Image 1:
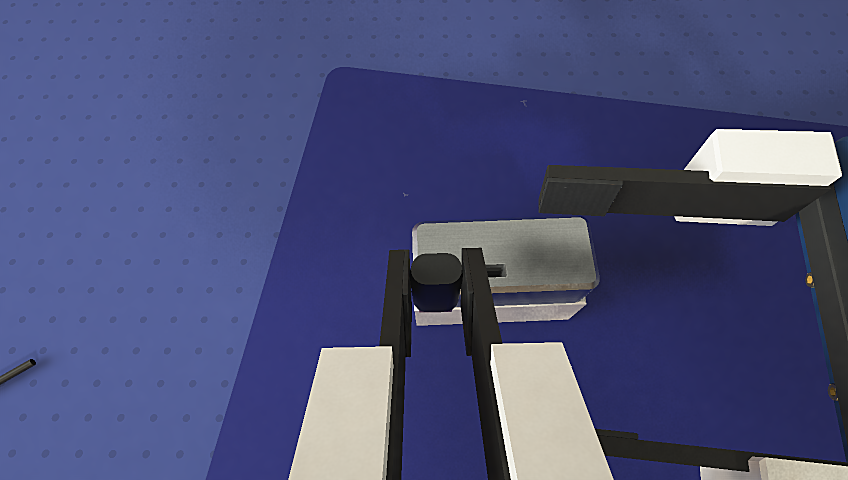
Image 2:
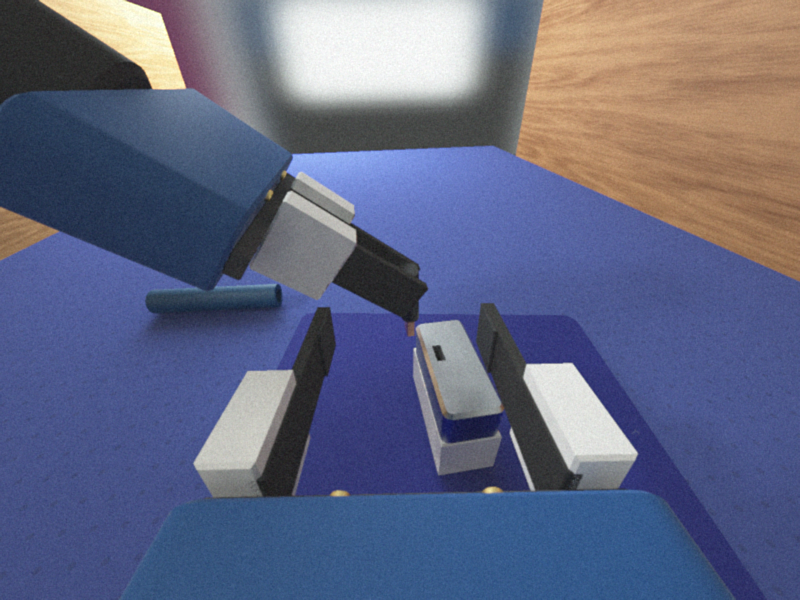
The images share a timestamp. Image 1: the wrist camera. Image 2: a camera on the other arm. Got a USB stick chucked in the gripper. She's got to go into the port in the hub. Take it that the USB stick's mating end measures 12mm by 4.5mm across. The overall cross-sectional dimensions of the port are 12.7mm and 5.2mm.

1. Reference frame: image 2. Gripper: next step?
Shift the USB stick 18.0 mm to the right and 17.5 mm nearer to the camera. Then push it straight in.
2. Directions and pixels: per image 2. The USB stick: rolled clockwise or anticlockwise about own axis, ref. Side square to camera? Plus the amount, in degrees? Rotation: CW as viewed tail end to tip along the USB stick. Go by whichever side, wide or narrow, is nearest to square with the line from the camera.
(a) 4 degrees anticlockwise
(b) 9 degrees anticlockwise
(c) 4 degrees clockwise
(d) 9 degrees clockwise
b
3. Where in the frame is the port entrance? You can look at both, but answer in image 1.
[489, 271]
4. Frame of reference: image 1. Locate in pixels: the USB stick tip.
[435, 306]
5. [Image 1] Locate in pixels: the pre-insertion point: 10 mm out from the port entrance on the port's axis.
[492, 262]
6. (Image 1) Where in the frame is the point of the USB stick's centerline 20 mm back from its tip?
[435, 291]
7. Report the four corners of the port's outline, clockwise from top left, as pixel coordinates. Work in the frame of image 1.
[472, 265], [505, 263], [506, 276], [473, 278]
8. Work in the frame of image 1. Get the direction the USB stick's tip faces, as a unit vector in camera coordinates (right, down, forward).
[0.01, 0.38, 0.93]
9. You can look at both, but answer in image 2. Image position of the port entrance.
[438, 352]
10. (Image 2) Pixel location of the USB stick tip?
[409, 330]
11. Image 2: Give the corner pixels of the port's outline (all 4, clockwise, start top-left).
[431, 345], [440, 344], [446, 360], [437, 361]
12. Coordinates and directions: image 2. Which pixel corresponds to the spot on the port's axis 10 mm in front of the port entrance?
[439, 339]
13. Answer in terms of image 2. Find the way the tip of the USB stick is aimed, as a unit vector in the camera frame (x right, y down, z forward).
[0.02, 0.82, 0.57]
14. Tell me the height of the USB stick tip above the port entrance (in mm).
1.2
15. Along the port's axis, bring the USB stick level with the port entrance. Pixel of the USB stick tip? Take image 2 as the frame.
[409, 331]
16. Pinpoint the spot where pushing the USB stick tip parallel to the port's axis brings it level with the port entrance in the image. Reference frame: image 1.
[435, 307]
